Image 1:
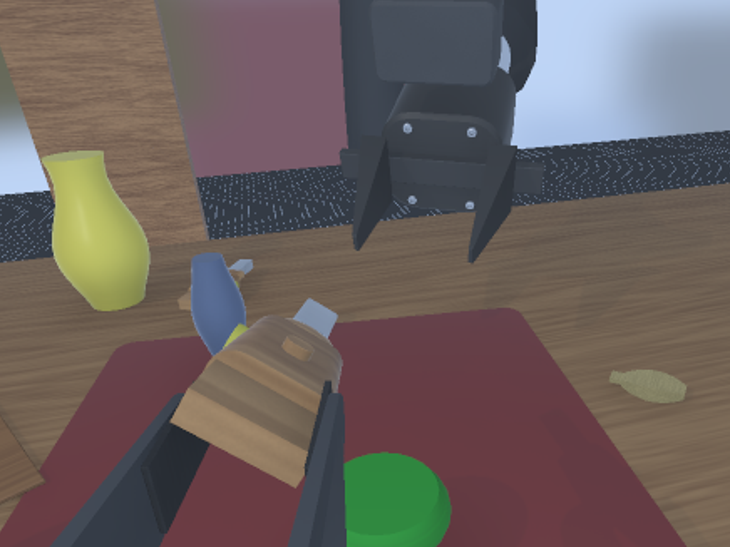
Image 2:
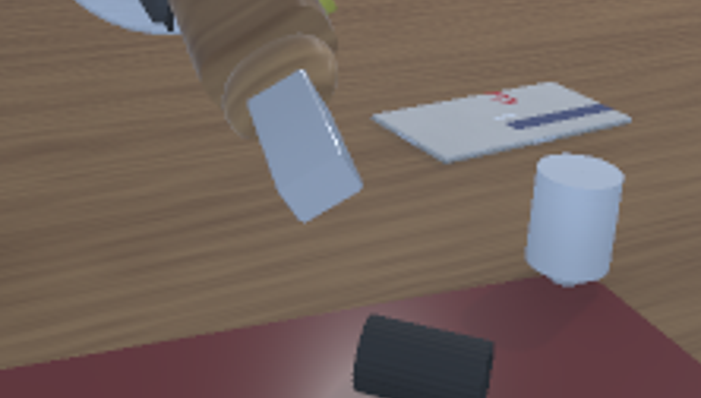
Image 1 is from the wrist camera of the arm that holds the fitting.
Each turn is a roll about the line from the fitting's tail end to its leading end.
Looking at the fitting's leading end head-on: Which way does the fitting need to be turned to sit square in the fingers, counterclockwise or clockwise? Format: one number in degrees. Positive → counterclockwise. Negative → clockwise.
-32
